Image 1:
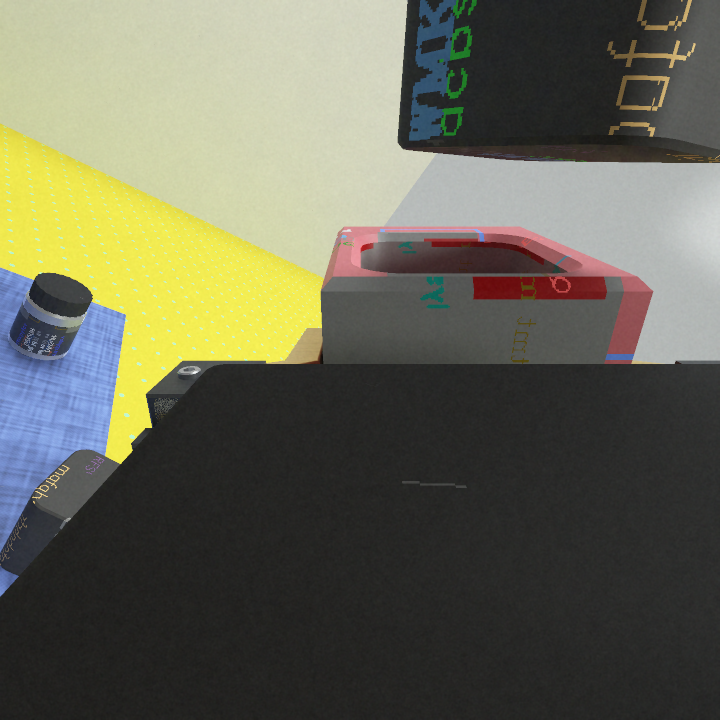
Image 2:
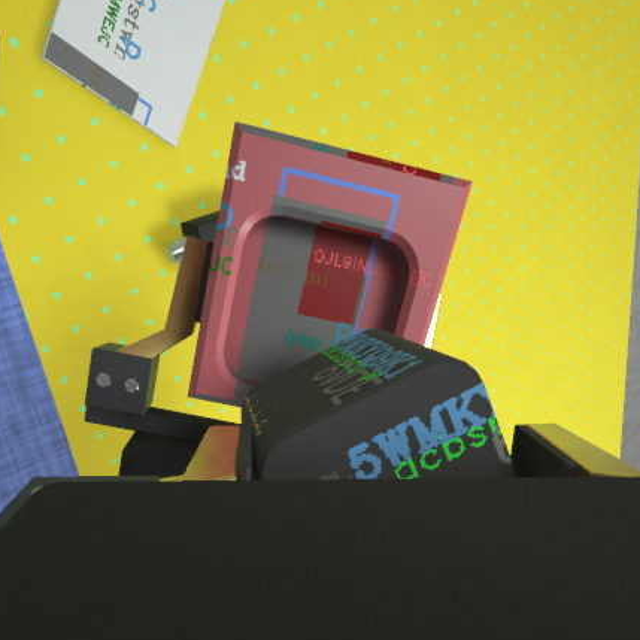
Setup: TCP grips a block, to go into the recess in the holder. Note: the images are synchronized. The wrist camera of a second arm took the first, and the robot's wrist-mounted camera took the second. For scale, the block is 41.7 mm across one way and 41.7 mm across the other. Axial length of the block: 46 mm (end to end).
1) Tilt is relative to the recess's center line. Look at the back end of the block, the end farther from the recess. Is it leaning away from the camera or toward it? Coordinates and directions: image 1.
Away

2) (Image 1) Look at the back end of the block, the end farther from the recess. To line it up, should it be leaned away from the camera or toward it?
Toward it

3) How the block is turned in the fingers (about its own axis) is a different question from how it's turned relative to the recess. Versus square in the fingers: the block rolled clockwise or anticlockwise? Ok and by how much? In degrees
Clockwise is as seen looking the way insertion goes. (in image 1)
26° anticlockwise

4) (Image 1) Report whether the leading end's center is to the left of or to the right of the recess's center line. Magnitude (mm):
17.0 mm right

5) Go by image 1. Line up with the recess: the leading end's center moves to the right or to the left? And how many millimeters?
17.0 mm left

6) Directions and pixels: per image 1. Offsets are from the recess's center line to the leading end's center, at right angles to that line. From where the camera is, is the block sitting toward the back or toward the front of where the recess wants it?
front

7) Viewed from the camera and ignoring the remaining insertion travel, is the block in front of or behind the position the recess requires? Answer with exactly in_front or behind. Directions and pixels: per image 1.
in_front

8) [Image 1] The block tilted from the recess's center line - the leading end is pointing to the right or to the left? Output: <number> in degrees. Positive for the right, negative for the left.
-2

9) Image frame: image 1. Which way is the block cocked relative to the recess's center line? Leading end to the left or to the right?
left

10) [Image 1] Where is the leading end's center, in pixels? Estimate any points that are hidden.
(556, 155)

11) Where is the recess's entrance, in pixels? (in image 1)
(452, 249)

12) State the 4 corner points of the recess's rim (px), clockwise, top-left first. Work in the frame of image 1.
(360, 234), (513, 234), (588, 271), (360, 271)

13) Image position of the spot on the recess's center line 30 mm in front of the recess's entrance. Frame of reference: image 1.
(465, 100)

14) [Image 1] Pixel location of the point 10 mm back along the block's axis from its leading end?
(571, 83)

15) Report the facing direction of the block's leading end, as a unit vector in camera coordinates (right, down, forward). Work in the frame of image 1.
[-0.05, 0.91, 0.40]

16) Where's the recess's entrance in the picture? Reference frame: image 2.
(316, 315)

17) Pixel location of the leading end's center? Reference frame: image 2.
(343, 434)

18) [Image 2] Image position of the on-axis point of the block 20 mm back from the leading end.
(364, 459)

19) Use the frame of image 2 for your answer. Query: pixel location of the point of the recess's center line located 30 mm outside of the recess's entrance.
(333, 330)

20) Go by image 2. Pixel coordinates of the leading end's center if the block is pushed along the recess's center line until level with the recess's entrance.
(331, 414)

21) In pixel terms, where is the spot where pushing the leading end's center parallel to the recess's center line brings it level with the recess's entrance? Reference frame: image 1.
(534, 274)

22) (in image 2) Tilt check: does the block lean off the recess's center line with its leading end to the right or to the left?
left

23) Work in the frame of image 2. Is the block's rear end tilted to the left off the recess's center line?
no

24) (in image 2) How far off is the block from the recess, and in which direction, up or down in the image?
26.1 mm down

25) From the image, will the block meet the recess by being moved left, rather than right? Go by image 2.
Yes

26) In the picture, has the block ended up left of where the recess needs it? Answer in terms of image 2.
No
